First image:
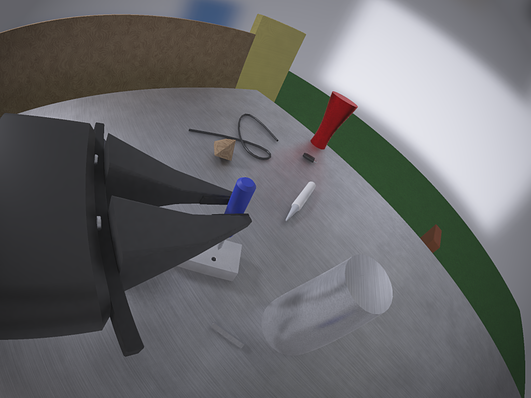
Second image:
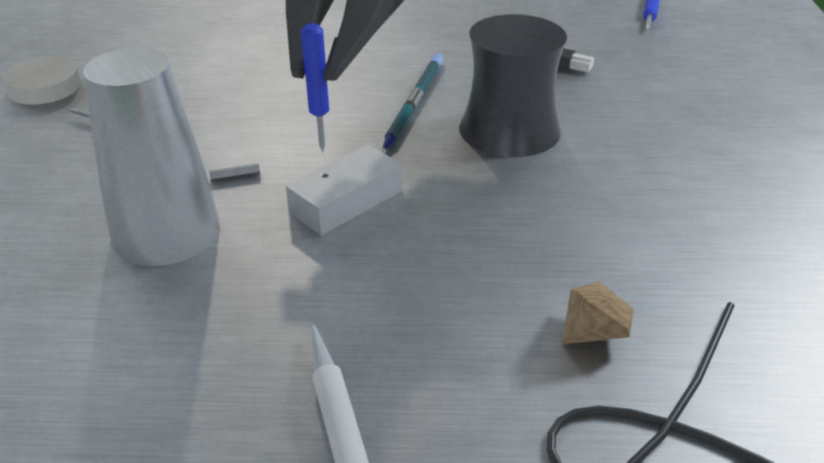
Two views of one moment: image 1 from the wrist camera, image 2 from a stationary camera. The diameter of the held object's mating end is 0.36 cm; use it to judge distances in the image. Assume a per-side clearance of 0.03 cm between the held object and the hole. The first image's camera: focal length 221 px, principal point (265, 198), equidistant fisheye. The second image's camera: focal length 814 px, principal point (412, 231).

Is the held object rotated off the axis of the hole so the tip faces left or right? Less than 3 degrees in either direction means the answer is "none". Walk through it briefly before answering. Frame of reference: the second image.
Tip at (322, 152)
50 mm back along its center line: (315, 73)
If it were straight, that would be at (316, 73)
The difference has a component of 0.5 px left
At about 1.89 px/mm, that's 0.5 / 1.89 = 0.3 mm
Its back end leans asin(0.3 / 50) = 0° that way
So: none
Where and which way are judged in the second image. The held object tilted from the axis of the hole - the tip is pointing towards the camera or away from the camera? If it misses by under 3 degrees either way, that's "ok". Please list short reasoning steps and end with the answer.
Tip at (322, 152)
50 mm back along its center line: (315, 73)
If it were straight, that would be at (316, 73)
The difference has a component of 0.1 px away from the camera
At about 0.87 px/mm, that's 0.1 / 0.87 = 0.1 mm
Its back end leans asin(0.1 / 50) = 0° that way
So: ok
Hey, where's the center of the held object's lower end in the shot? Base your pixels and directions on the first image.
(218, 249)
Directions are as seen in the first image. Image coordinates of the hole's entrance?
(214, 258)
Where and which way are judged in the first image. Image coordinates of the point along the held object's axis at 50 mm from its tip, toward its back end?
(234, 211)
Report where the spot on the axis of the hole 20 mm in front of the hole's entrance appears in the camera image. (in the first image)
(218, 247)
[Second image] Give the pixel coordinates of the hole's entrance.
(324, 175)
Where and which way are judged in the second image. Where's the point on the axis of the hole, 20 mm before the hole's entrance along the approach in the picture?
(322, 146)
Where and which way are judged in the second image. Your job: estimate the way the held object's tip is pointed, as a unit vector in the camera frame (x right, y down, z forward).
[0.01, 0.79, 0.62]
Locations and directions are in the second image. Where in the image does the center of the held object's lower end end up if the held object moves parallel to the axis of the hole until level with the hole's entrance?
(324, 176)
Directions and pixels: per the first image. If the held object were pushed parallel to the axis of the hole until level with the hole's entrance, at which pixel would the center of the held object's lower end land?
(214, 258)
